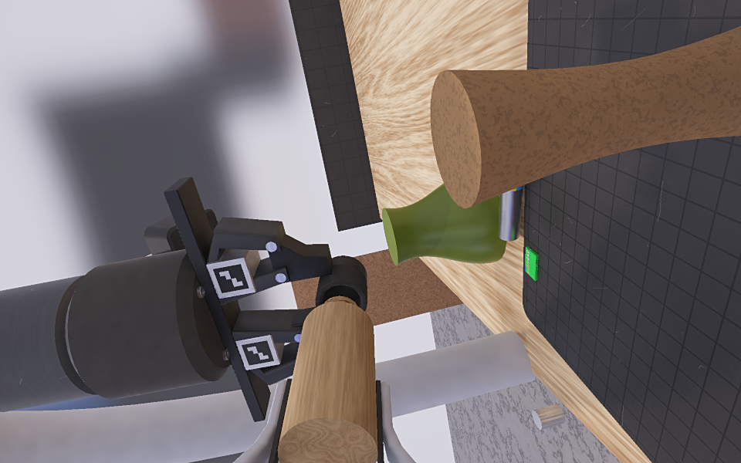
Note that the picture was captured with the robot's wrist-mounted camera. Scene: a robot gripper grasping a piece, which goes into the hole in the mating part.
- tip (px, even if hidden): [340, 311]
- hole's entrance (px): [341, 303]
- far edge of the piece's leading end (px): [338, 325]
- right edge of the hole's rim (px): [360, 304]
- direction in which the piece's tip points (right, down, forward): [-0.02, -0.41, 0.91]
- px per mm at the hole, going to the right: 2.3
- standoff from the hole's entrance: 9.9 mm
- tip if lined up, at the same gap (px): [340, 316]
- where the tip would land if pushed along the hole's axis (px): [341, 298]
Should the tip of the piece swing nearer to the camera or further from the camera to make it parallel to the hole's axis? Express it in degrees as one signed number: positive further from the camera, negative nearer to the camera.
0
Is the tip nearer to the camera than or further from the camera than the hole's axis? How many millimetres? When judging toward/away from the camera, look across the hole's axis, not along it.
nearer, 2.6 mm
